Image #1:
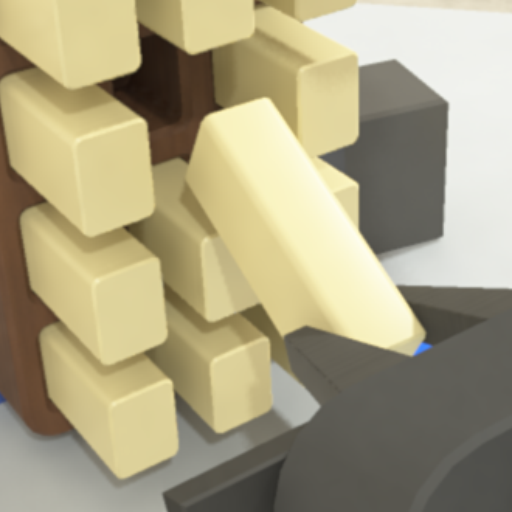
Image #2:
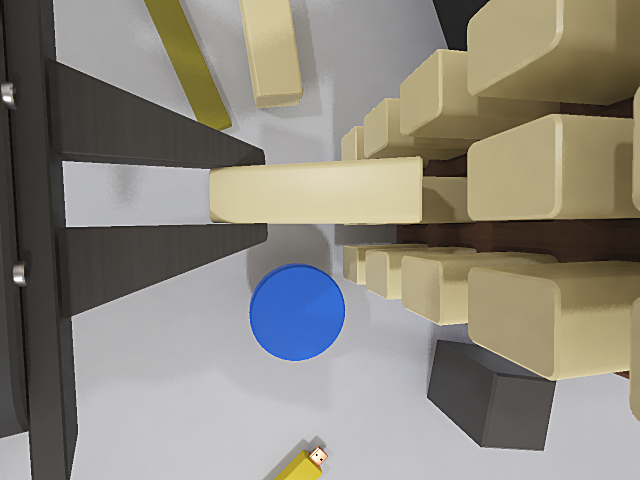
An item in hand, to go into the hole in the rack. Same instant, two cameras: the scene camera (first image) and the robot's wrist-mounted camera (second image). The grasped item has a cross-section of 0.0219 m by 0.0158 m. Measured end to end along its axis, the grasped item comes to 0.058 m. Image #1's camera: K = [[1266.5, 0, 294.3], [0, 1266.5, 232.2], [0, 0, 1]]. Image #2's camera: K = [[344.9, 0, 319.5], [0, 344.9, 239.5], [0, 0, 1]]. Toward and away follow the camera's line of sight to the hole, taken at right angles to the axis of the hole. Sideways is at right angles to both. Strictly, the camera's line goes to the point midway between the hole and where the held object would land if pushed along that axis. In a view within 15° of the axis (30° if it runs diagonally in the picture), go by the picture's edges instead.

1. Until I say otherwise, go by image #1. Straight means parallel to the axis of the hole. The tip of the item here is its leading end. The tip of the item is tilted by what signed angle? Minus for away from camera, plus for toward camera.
+20.4°
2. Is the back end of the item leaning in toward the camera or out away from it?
away
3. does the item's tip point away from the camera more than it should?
no
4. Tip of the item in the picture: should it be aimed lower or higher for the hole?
lower
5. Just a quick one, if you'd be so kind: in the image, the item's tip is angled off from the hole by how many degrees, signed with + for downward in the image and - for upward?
-20.1°
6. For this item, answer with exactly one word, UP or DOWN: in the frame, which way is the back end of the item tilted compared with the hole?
DOWN
